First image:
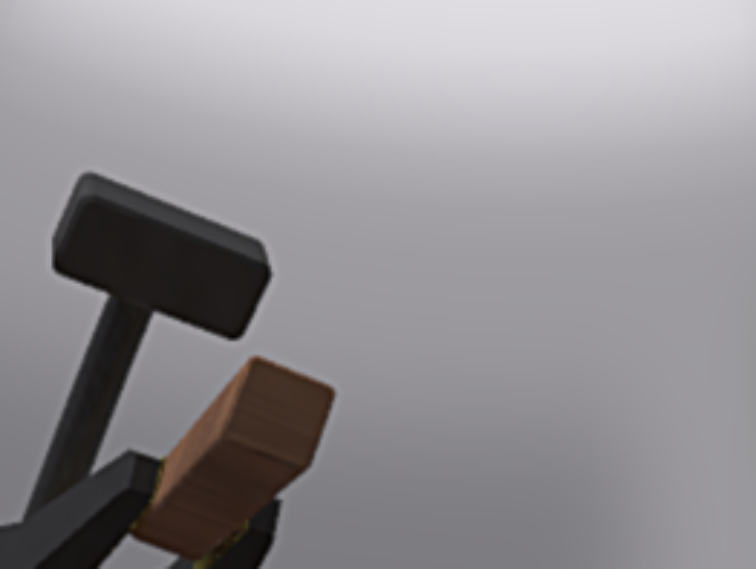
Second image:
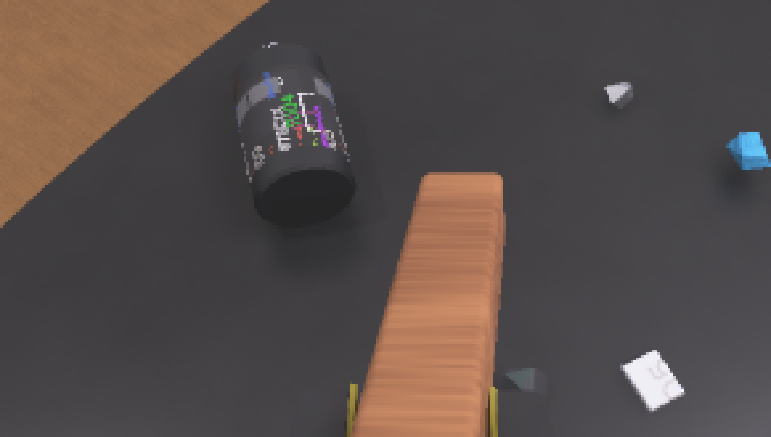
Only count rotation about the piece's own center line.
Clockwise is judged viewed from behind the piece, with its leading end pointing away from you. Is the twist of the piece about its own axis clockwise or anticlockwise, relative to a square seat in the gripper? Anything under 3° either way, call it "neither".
Anticlockwise
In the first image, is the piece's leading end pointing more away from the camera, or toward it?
Toward
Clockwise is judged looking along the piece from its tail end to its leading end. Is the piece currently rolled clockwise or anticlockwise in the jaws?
Anticlockwise
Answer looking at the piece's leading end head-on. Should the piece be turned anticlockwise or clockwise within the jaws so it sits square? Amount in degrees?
Anticlockwise, 4°
